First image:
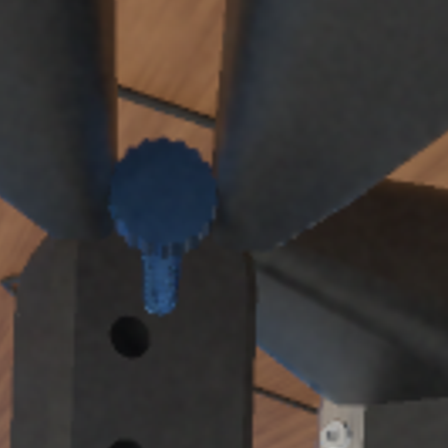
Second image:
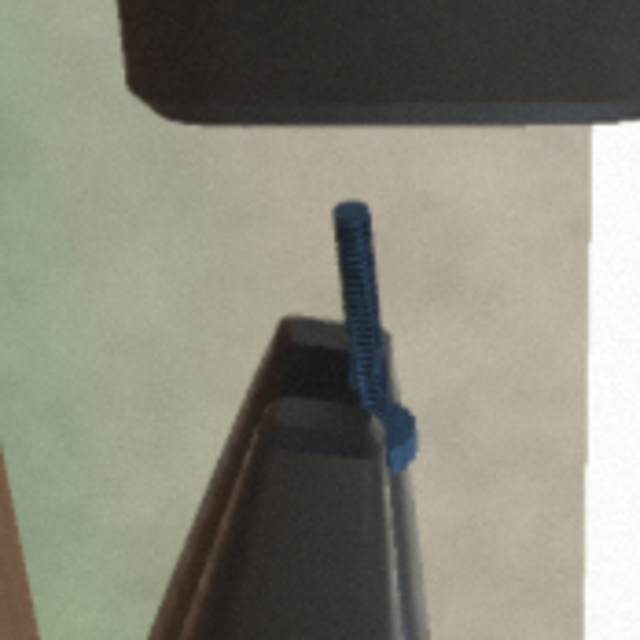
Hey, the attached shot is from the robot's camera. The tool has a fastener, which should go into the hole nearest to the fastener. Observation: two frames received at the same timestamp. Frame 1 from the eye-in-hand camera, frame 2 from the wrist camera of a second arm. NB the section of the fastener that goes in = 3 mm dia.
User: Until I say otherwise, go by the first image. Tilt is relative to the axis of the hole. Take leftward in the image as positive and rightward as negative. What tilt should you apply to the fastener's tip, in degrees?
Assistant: 18°
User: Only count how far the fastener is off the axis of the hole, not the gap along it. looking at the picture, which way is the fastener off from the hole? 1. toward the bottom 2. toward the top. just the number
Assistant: 2
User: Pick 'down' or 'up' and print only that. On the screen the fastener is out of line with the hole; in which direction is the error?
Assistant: up
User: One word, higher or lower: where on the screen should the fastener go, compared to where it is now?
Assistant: lower
